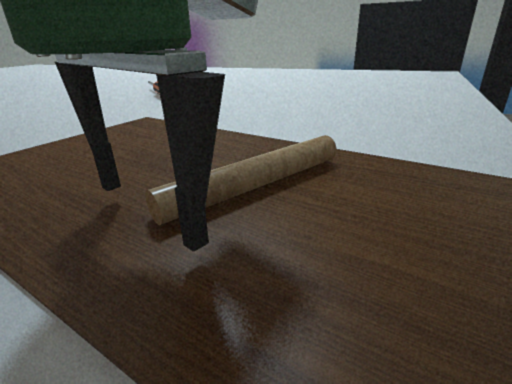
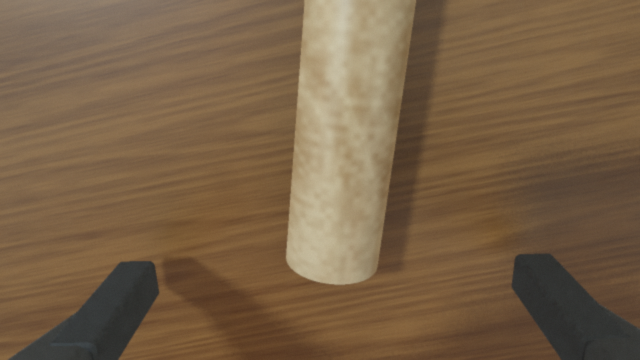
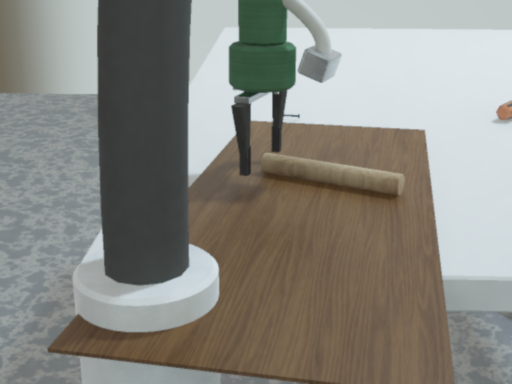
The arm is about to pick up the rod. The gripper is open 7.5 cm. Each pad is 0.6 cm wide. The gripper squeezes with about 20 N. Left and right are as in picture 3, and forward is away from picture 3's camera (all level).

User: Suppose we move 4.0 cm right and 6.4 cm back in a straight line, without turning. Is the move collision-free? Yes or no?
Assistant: No
